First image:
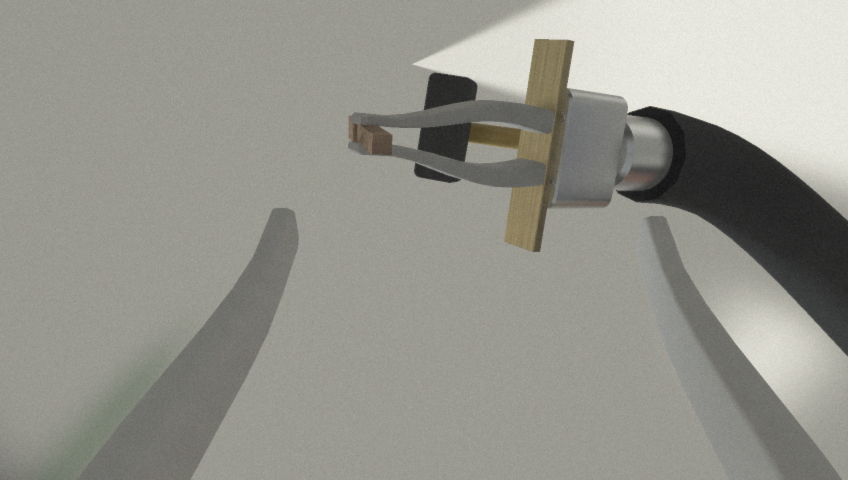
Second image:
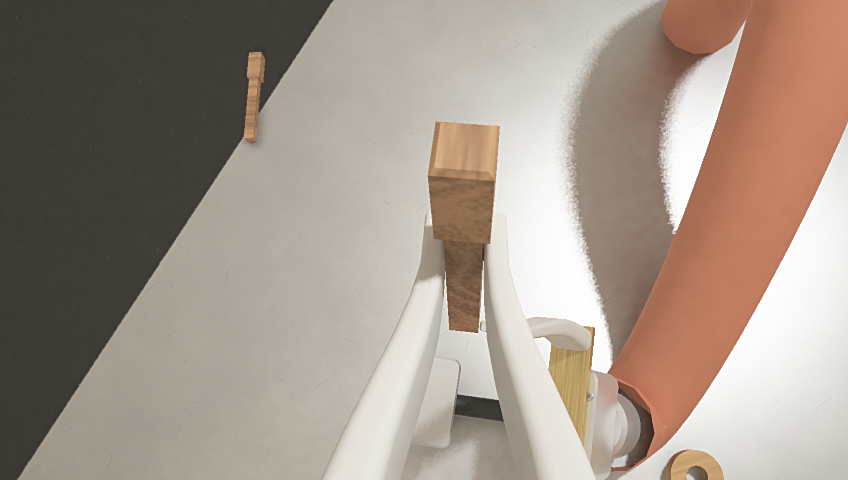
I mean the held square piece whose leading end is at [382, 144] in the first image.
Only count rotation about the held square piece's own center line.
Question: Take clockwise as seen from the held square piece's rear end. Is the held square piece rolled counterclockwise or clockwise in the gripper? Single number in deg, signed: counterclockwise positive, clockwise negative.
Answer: -5
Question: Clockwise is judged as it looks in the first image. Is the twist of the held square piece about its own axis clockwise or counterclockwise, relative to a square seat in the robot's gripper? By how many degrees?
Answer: Counterclockwise, 5°
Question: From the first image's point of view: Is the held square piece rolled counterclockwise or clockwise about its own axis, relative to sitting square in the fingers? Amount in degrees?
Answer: Counterclockwise, 5°
